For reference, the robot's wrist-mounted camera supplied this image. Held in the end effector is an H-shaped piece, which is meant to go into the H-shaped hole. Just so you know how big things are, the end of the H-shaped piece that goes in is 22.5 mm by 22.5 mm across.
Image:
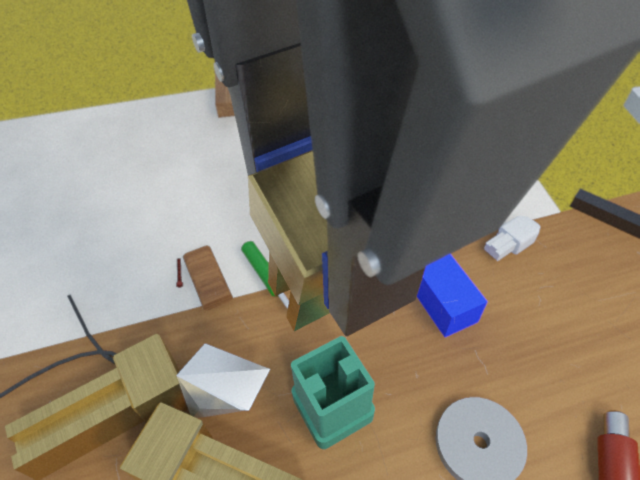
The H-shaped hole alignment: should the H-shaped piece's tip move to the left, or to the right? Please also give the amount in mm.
right, 9 mm
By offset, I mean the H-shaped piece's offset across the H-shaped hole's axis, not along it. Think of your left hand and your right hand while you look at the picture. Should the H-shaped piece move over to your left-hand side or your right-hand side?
It should move over to the right-hand side.
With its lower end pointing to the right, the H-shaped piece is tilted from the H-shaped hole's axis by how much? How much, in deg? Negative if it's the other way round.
-7
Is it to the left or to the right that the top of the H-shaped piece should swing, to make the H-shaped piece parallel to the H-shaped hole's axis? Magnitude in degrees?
left, 7 degrees
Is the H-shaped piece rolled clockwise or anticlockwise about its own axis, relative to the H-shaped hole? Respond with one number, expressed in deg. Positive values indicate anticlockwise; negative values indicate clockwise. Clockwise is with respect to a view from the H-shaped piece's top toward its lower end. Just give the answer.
0
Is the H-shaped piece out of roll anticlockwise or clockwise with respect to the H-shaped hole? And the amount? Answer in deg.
0 degrees
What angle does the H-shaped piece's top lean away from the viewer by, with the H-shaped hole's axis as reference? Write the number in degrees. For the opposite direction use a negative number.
-14
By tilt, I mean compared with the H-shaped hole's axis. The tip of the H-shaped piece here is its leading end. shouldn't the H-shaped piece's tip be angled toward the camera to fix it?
yes
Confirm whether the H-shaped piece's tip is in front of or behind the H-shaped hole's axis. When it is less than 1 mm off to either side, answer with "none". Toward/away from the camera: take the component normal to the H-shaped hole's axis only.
behind
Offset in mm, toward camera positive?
-14 mm
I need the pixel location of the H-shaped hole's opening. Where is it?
[332, 374]
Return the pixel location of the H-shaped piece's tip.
[305, 294]
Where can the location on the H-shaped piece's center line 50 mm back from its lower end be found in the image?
[318, 244]
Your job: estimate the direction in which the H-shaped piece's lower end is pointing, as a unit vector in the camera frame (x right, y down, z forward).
[-0.10, 0.41, 0.91]
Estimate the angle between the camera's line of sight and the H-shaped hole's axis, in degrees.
23 degrees
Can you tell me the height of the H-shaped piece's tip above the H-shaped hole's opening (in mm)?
47 mm
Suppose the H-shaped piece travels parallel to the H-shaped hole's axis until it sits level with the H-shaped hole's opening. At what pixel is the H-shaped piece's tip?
[310, 346]
